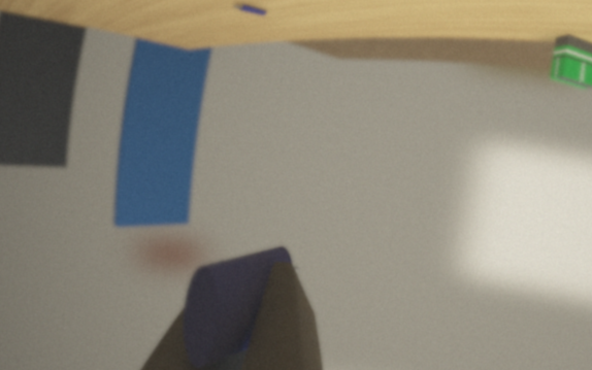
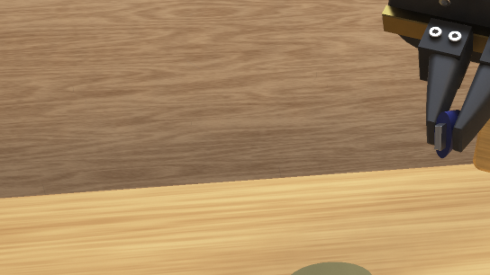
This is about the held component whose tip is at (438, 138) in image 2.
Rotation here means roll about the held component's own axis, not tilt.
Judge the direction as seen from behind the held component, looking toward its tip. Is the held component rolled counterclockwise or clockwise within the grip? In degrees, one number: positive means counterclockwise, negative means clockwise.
-11
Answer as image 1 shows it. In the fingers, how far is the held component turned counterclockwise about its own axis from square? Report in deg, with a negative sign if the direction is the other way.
-11
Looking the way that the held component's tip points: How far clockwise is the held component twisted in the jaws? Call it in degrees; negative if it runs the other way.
+11
